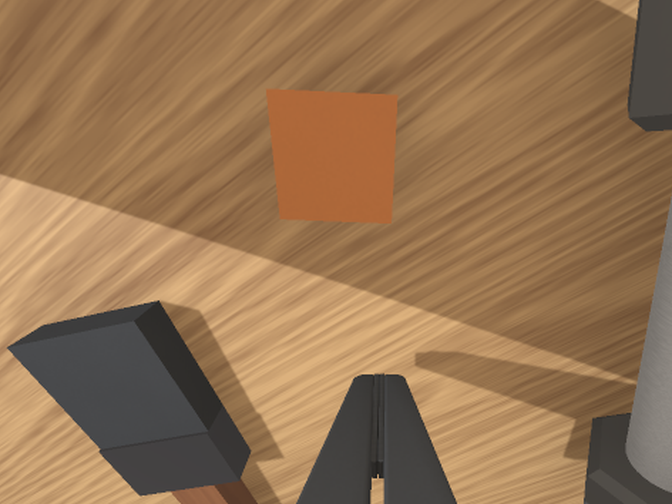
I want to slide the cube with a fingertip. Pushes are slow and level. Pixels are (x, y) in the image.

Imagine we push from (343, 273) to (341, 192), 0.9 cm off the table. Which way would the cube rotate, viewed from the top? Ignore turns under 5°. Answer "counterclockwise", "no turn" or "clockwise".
no turn
